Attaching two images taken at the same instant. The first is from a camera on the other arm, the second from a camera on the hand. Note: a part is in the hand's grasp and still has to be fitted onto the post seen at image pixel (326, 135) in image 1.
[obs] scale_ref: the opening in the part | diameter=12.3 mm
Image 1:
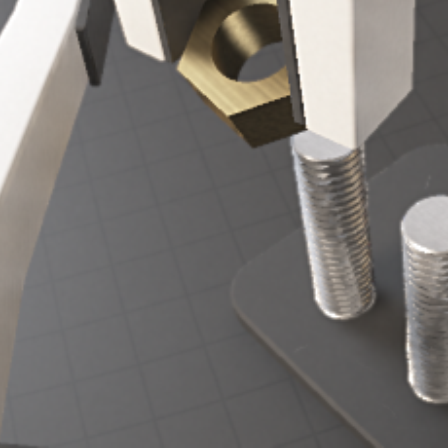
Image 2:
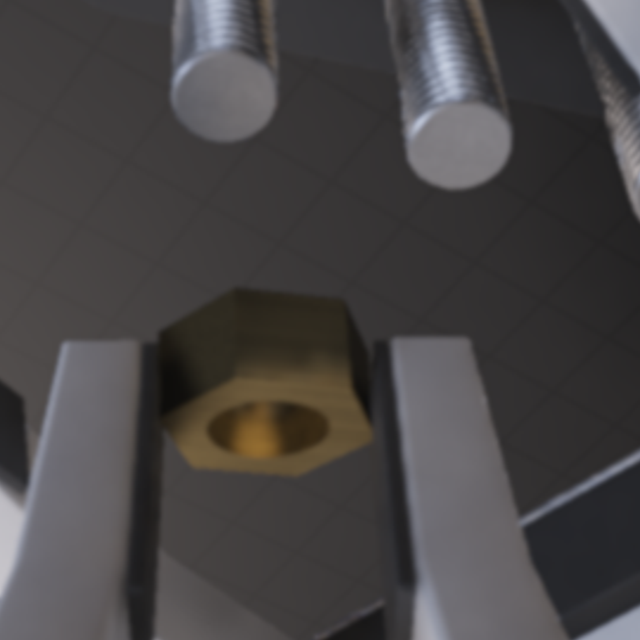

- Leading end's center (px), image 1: (278, 79)
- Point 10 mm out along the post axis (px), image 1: (321, 91)
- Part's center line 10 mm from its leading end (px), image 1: (254, 42)
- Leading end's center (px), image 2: (265, 340)
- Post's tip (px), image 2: (225, 98)
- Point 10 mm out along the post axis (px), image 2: (224, 148)
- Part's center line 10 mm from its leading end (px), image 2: (268, 428)
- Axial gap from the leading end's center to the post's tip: 2.50 cm
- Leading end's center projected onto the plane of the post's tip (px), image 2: (262, 200)
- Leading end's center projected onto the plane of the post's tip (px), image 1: (296, 196)
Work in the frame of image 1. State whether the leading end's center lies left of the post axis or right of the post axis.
Left
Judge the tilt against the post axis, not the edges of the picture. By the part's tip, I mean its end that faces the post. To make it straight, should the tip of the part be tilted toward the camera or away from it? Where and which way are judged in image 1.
The tip should be tilted 16° toward the camera.
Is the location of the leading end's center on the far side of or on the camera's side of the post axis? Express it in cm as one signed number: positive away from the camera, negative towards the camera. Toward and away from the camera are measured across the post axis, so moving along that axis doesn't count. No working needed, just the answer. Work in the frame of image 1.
-1.25
